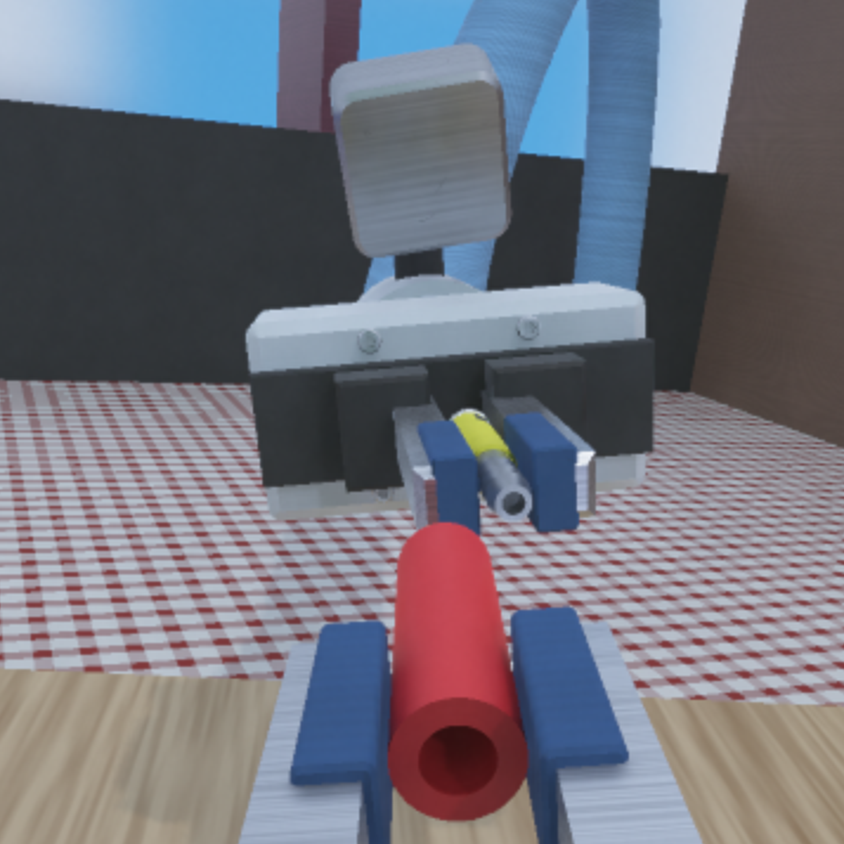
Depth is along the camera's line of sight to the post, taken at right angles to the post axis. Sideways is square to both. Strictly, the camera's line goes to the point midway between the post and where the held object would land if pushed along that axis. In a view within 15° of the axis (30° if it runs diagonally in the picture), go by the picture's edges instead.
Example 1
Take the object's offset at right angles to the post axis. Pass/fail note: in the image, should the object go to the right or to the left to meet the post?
To the right

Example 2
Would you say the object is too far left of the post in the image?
Yes

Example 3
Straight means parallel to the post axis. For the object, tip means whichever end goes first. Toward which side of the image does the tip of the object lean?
Right

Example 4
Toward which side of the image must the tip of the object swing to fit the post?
Left

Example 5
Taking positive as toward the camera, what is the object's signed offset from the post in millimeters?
-0.8 mm

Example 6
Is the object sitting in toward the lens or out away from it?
out

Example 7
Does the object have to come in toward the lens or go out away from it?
in
